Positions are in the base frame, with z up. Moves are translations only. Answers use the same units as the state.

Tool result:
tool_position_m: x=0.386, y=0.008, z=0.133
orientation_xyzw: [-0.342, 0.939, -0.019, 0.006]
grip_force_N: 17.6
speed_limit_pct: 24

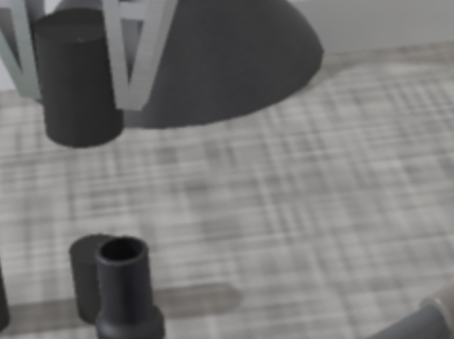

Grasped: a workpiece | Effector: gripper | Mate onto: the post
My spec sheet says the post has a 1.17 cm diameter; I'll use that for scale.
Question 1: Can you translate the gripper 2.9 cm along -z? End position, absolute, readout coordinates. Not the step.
x=0.386, y=0.008, z=0.104

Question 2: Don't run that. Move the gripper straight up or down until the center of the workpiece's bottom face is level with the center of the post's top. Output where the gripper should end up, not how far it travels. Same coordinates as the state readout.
x=0.386, y=0.008, z=0.099
